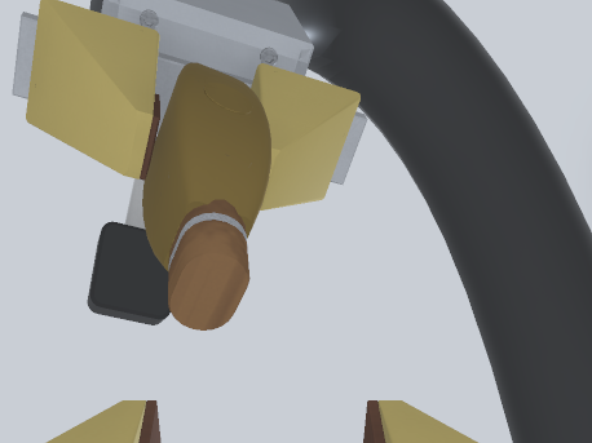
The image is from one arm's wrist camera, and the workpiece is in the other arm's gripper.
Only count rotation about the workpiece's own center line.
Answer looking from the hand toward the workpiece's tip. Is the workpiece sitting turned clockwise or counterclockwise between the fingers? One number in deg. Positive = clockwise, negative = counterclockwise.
-6

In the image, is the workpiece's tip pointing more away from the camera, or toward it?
toward

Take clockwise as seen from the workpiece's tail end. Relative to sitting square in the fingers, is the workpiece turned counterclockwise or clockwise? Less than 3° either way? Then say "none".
counterclockwise

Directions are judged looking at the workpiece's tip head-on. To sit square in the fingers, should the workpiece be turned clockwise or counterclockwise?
counterclockwise

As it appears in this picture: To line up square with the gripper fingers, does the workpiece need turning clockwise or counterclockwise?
counterclockwise
